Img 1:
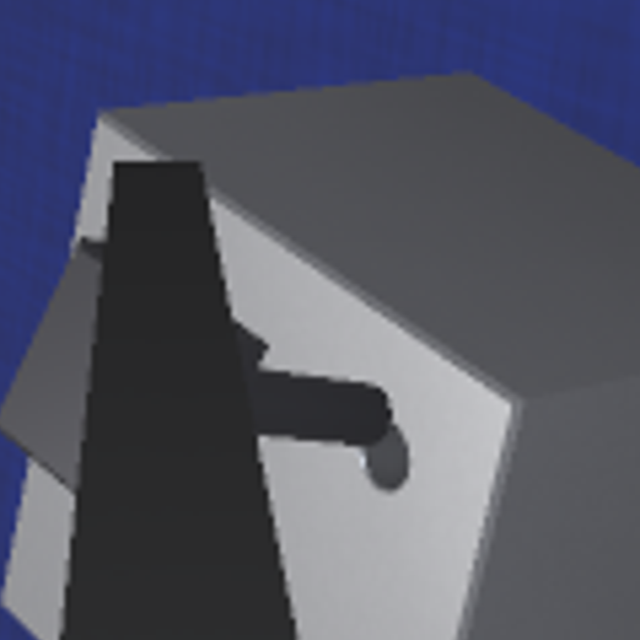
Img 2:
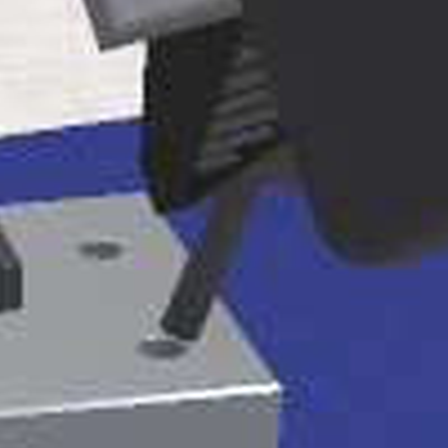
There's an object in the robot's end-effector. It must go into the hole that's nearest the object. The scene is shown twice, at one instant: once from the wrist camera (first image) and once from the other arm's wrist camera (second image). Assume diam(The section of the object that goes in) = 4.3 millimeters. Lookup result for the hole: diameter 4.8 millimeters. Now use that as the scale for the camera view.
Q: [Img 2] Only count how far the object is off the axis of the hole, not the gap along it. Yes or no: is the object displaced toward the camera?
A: No
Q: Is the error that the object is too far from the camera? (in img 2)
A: Yes
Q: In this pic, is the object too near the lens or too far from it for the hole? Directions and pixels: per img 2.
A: Too far
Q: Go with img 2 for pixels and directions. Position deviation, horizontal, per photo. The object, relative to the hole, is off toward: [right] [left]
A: Right
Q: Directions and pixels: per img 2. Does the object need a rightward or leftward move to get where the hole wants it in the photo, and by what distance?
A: Leftward, 2 mm
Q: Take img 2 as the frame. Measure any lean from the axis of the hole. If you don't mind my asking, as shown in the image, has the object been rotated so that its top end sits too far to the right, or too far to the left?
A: Its top end sits 17° too far to the right.
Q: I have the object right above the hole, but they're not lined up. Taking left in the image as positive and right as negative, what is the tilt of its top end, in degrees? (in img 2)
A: -17°
